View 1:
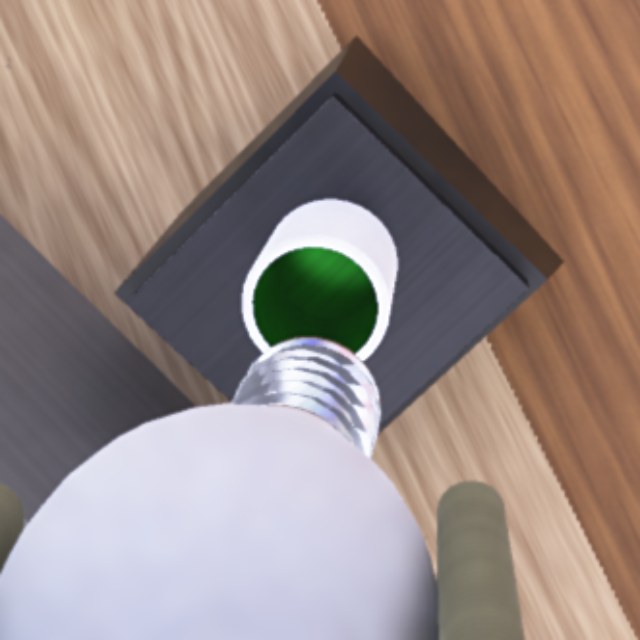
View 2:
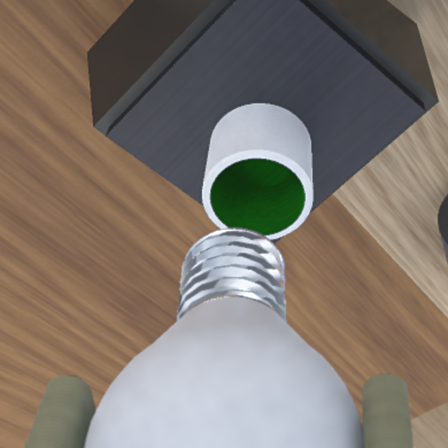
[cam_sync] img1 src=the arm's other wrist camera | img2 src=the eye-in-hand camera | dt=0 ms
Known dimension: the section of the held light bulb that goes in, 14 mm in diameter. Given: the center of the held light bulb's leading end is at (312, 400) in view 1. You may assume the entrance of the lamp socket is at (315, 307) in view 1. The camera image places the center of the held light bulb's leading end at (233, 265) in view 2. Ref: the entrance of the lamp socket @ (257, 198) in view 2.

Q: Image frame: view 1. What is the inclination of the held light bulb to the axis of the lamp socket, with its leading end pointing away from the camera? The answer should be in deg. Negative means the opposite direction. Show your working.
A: Leading end at (312, 400)
30 mm back along its center line: (225, 627)
If it were straight, that would be at (242, 626)
The difference has a component of 6.2 px away from the camera
At about 13.44 px/mm, that's 6.2 / 13.44 = 0.5 mm
Its tail end leans asin(0.5 / 30) = 1° that way, so its leading end points towards the camera
Answer: -1
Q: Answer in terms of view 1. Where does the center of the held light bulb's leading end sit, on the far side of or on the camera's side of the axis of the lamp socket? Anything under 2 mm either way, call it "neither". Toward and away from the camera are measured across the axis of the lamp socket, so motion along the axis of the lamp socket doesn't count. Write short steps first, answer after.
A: View 1: leading end at (312, 400), lamp socket at (315, 307)
View 2: leading end at (233, 265), lamp socket at (257, 198)
Let g be the gap along the axis, d the offset away from view 1's camera, and s the offset to the right in view 1
s ≈ 2.9 mm
In view 1 it looks 8.3 mm out along the axis: 0.41 g + 0.91 d - 0.03 s = 8.3
In view 2 it looks 9.3 mm out along the axis: 0.58 g - 0.79 d - 0.18 s = 9.3
Solving: g = 18.3 mm, d = 1.0 mm
Answer: neither
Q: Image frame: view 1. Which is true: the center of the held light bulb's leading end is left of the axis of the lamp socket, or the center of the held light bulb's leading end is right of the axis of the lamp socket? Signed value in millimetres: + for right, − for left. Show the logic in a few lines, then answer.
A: Leading end at (312, 400), lamp socket at (315, 307)
Gap along the axis ≈ 18.2 mm
Pushed straight in, it lands at (336, 323)
Its miss has a component of 25.1 px right
Scale that way ≈ 8.51 px/mm
Offset = 25.1 / 8.51 = 2.9 mm
Answer: 2.9
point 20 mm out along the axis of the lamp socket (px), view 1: (283, 389)
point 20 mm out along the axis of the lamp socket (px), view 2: (252, 284)
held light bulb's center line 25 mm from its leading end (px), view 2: (228, 415)
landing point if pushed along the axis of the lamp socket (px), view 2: (241, 188)
